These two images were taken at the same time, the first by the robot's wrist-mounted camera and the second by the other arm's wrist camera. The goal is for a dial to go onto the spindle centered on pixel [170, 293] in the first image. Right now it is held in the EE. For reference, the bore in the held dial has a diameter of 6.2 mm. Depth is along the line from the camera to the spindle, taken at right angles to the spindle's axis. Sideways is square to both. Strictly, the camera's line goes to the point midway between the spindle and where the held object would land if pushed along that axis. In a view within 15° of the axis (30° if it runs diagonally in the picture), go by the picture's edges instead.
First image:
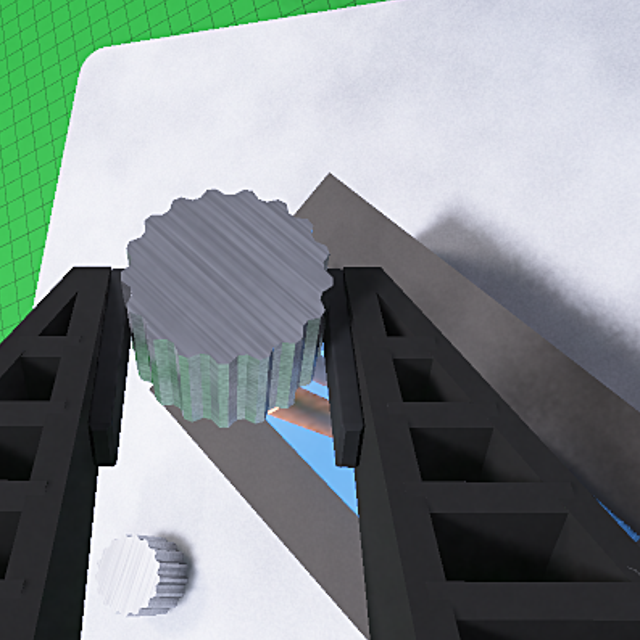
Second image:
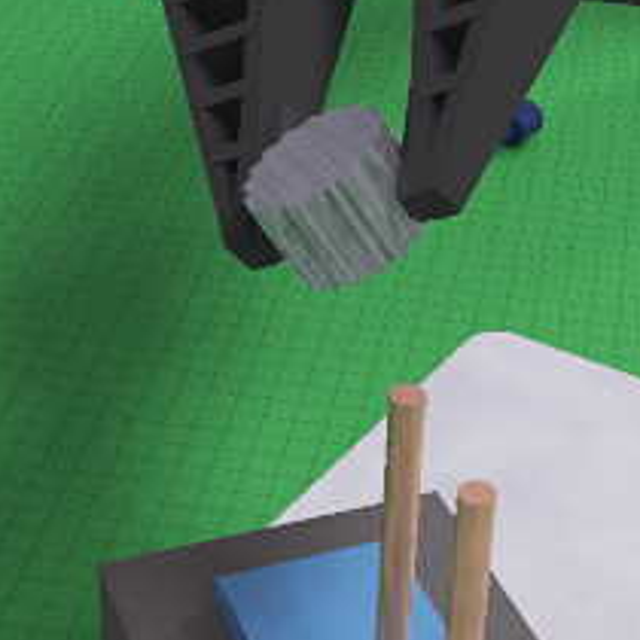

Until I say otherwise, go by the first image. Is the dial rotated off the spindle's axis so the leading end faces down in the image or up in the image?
Down
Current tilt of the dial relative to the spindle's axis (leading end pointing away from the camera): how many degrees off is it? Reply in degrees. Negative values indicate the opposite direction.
18
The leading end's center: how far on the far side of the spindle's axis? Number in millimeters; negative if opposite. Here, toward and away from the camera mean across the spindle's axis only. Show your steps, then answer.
The first image: leading end at (226,341), spindle at (170,293)
The second image: leading end at (366,236), spindle at (477,492)
Let g be the gap along the axis, d the offset away from the first image's camera, and s the offset downward in the first image
s ≈ 2.6 mm
In the first image it looks -8.9 mm out along the axis: 0.6 g + 0.8 d - 0.01 s = -8.9
In the second image it looks 36.0 mm out along the axis: 0.79 g - 0.44 d + 0.42 s = 36.0
Solving: g = 26.8 mm, d = -31.2 mm
So: -31.2
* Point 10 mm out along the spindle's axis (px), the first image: (136,276)
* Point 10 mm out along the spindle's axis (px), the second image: (482,436)
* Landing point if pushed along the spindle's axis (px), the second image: (359,385)
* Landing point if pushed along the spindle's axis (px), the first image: (315,383)
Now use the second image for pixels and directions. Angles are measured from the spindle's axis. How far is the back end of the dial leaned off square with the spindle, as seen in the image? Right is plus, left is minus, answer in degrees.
-32°
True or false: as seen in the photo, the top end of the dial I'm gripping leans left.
True
